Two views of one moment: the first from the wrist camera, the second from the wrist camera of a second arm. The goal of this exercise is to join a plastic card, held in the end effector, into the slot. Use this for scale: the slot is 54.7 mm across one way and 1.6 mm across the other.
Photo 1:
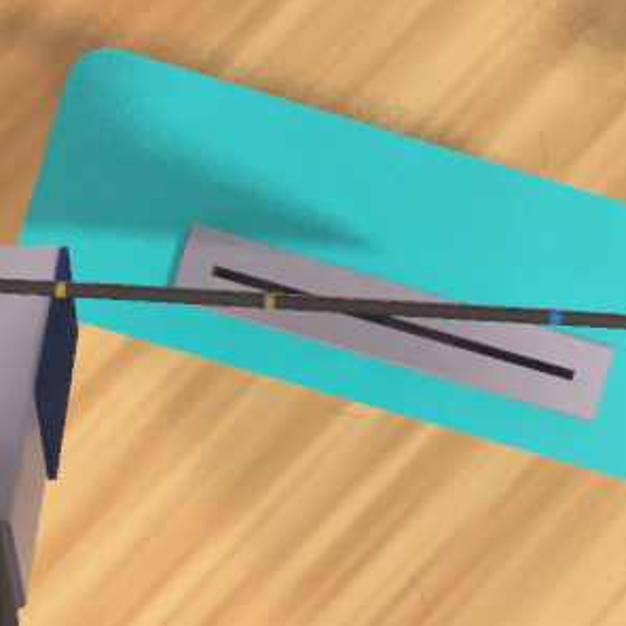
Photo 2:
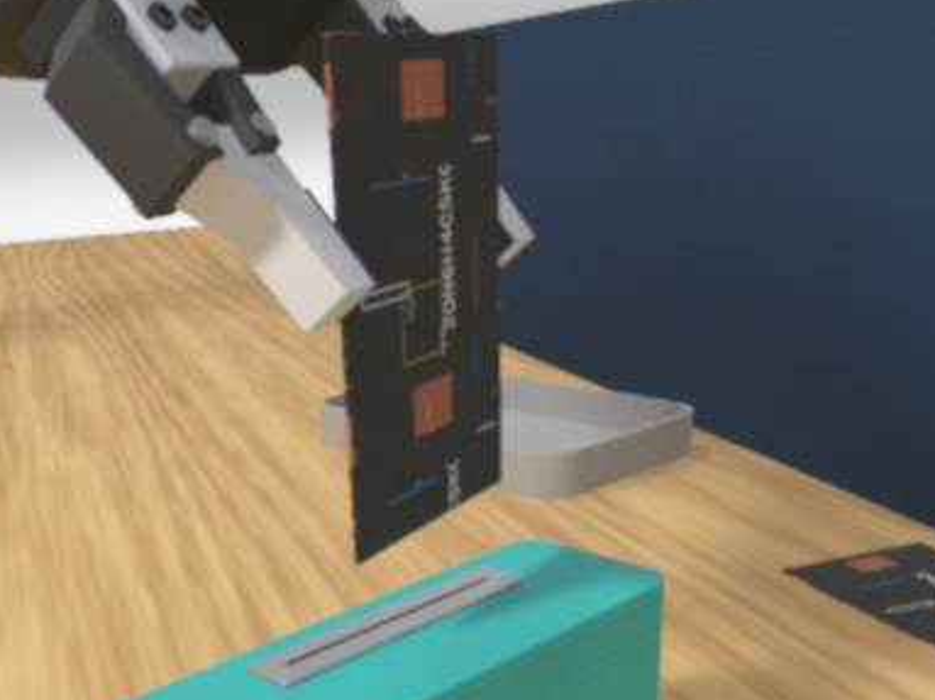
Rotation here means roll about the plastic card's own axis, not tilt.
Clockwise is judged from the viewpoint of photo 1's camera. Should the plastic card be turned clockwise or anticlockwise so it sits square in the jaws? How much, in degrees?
3.7° anticlockwise
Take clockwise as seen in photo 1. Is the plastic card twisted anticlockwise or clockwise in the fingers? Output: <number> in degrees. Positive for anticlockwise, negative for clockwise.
-3.7
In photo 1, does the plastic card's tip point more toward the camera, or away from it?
Away
